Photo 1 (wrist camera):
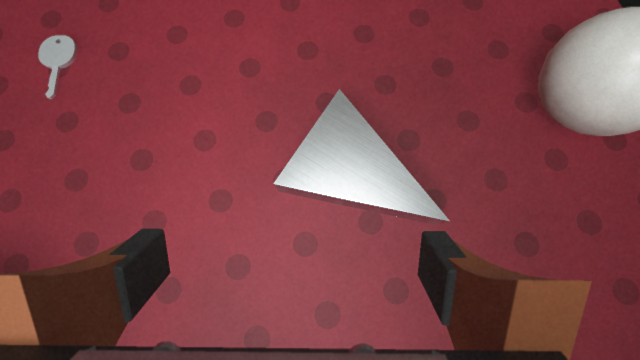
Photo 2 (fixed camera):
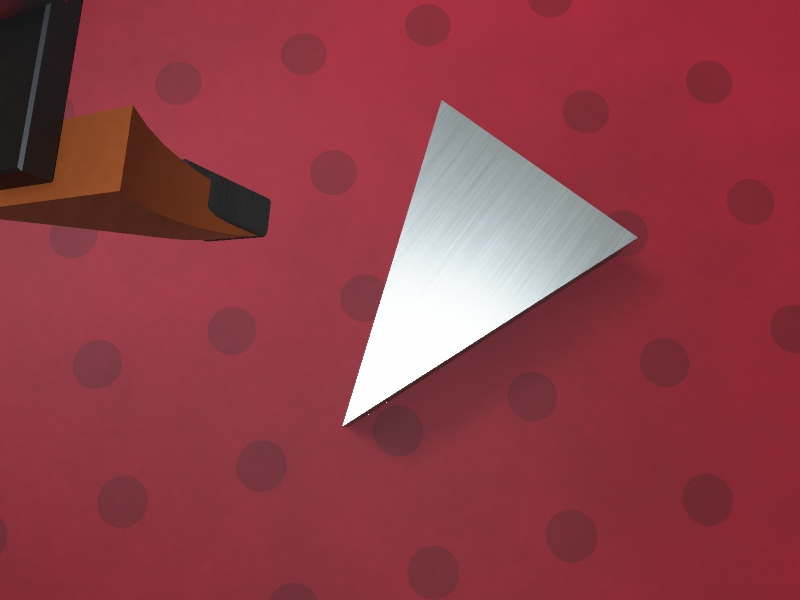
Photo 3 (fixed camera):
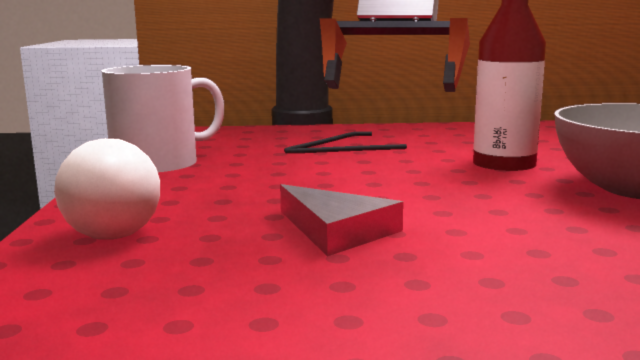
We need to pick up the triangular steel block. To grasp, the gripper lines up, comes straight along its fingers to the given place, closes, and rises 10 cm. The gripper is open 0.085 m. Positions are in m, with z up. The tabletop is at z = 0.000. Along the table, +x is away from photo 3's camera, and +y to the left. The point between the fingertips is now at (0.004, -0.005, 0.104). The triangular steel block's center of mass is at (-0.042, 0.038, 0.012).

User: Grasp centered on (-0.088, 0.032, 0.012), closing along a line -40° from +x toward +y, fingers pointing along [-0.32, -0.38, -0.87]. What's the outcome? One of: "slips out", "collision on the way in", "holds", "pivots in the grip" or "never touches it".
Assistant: collision on the way in
